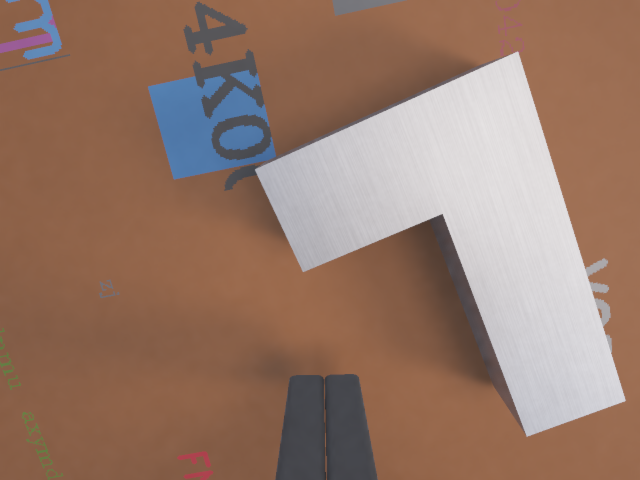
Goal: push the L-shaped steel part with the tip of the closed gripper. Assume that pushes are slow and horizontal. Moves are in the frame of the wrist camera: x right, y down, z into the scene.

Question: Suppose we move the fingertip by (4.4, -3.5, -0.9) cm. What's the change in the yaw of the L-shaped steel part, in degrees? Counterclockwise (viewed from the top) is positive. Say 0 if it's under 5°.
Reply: 28

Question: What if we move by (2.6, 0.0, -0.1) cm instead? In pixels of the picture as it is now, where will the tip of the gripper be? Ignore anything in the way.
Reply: (428, 399)

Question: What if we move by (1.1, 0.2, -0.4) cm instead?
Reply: (369, 411)

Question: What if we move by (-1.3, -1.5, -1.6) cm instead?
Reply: (267, 356)

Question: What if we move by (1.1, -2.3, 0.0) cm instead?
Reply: (368, 304)
